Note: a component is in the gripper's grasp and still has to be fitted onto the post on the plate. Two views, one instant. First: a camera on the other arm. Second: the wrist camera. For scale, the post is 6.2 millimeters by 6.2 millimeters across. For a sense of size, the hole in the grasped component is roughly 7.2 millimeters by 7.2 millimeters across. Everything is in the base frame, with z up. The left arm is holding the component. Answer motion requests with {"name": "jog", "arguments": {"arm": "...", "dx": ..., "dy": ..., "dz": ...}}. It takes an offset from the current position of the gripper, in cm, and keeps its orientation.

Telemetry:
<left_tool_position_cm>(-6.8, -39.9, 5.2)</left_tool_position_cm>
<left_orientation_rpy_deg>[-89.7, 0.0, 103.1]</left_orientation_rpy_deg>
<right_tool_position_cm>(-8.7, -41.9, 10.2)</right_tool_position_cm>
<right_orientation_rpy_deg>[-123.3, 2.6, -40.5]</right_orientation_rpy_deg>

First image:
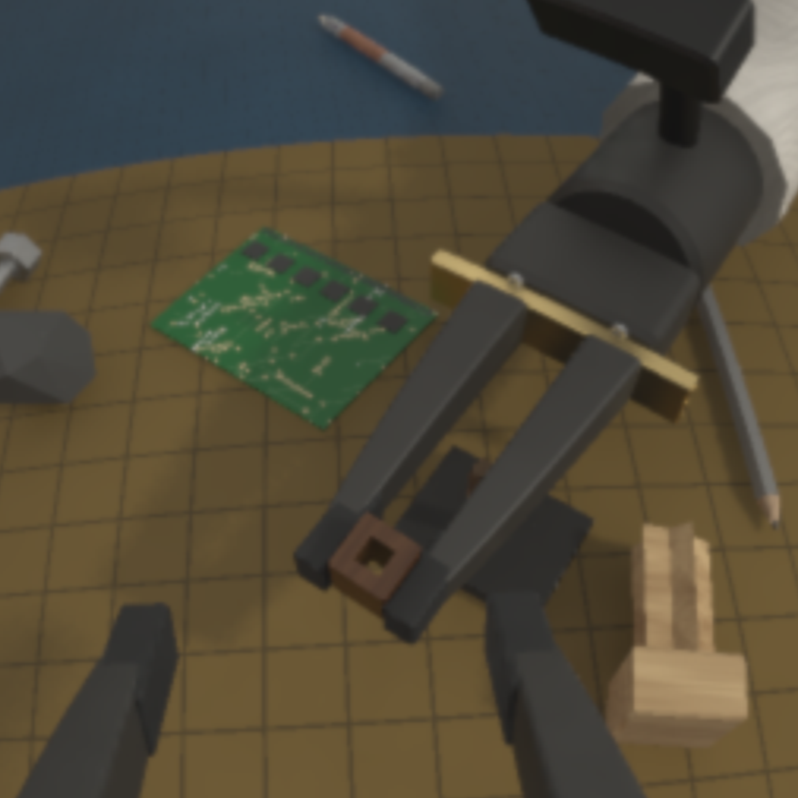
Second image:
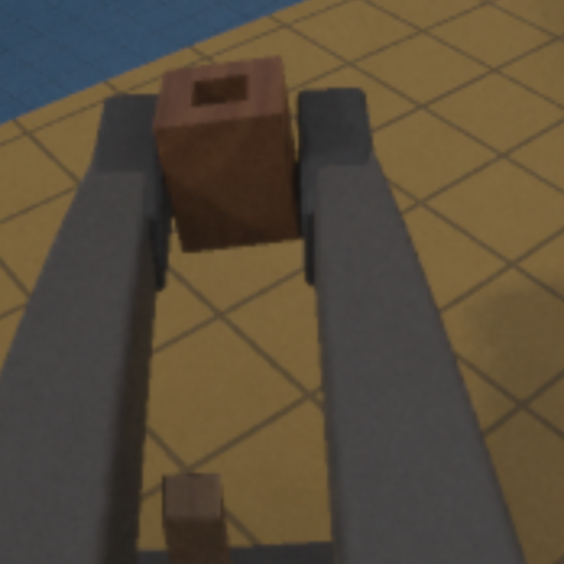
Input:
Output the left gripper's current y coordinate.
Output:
-39.9 cm
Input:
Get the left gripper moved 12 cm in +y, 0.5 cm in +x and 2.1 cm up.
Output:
{"name": "jog", "arguments": {"arm": "left", "dx": 0.5, "dy": 12.0, "dz": 2.1}}
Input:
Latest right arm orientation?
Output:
[-123.3, 2.6, -40.5]
